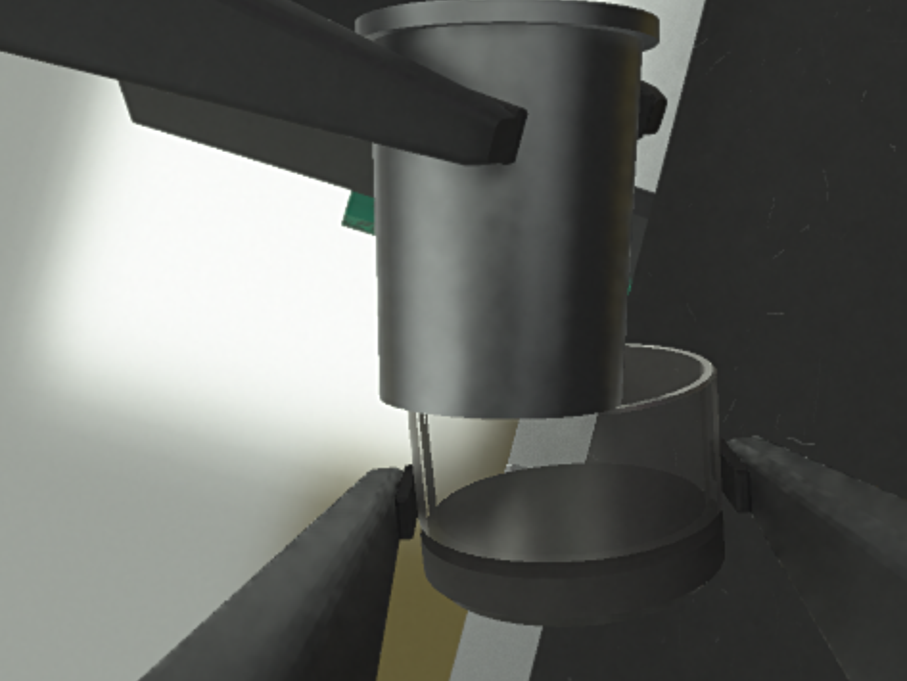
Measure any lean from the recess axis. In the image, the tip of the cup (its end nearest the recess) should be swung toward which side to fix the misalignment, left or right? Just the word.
right

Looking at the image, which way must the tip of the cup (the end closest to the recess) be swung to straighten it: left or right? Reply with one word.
right

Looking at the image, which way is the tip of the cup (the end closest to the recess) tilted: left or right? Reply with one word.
left

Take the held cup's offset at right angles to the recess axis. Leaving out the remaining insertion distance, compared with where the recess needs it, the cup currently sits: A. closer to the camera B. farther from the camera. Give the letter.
A

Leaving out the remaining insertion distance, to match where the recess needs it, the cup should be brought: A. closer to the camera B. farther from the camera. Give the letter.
B

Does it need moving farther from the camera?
Yes.

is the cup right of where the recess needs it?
no

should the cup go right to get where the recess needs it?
yes

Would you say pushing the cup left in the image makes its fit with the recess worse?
Yes

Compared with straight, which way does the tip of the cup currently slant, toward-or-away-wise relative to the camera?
Toward the camera

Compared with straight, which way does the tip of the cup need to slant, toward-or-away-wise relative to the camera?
Away from the camera

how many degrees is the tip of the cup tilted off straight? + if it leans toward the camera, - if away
+5°
